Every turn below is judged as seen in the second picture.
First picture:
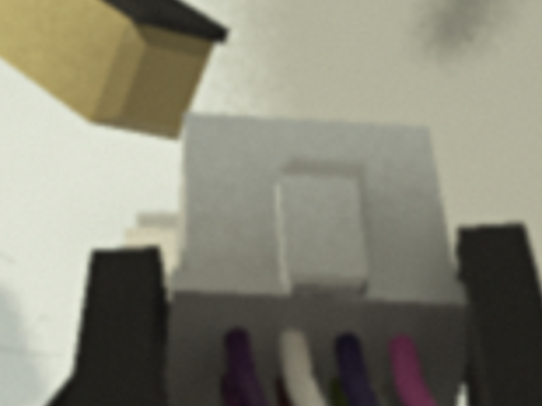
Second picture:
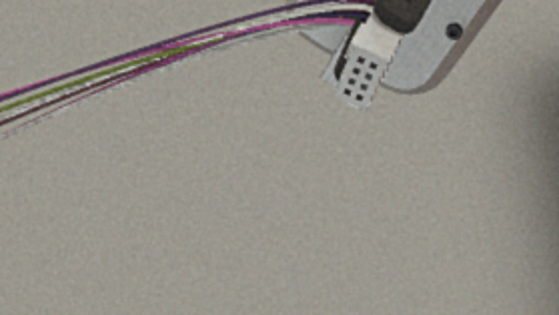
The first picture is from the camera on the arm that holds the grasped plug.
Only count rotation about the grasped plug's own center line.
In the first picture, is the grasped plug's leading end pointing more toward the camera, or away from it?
Away
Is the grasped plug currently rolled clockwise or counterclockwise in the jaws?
Counterclockwise
